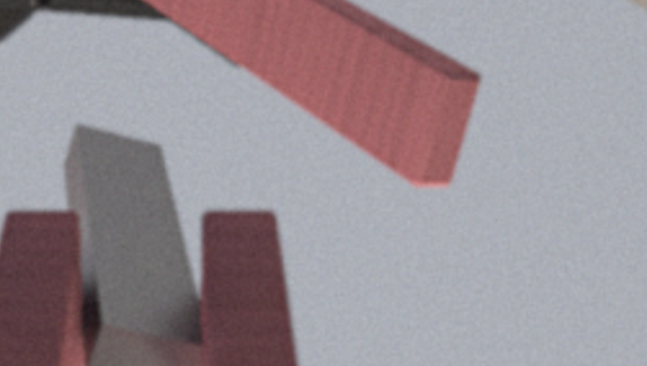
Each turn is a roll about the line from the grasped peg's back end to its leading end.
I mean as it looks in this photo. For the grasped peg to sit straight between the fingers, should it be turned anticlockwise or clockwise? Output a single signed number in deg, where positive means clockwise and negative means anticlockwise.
-18
